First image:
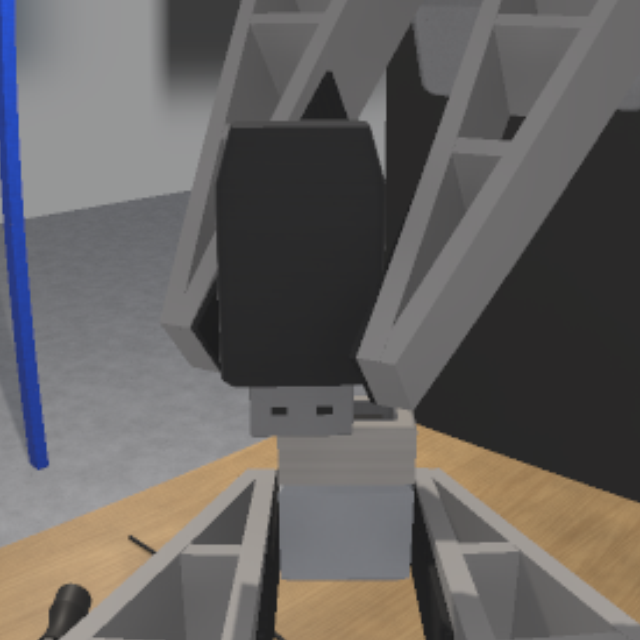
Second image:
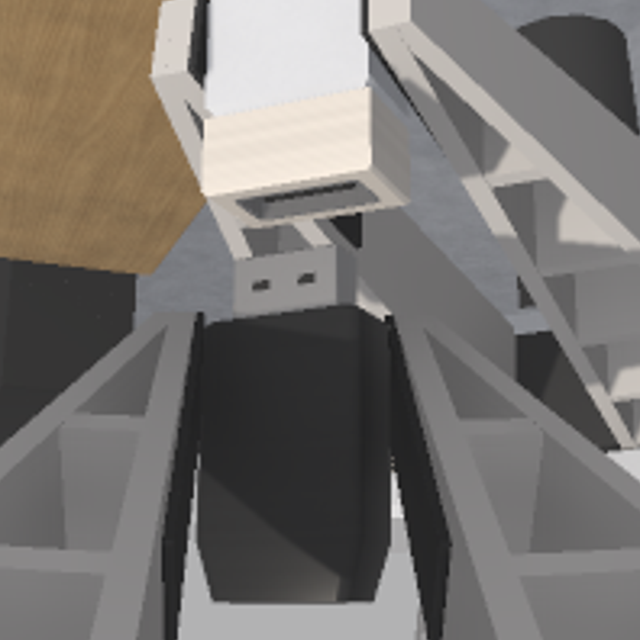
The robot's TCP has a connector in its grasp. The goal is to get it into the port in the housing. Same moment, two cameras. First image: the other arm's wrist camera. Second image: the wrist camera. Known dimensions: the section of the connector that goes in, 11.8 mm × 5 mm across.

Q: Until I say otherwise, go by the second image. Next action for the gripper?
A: Twist the connector 3° clockwise, as seen from its tail end. Shift the connector 1 mm right and 11 mm toward the camera. Then push it straight in.
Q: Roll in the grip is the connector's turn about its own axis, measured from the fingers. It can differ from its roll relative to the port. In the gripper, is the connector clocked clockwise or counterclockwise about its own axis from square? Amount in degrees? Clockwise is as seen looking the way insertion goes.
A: counterclockwise, 29°
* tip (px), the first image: (301, 427)
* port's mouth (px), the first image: (346, 410)
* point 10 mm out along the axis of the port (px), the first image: (347, 337)
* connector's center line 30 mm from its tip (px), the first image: (299, 172)
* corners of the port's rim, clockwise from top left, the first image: (299, 402), (391, 402), (394, 419), (298, 419)
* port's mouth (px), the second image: (307, 201)
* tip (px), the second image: (295, 258)
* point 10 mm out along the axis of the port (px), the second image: (306, 301)
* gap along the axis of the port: 2 mm
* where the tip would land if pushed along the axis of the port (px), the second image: (295, 239)
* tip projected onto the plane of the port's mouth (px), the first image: (301, 443)
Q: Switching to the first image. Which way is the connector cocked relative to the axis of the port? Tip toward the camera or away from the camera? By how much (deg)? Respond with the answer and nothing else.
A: 0°
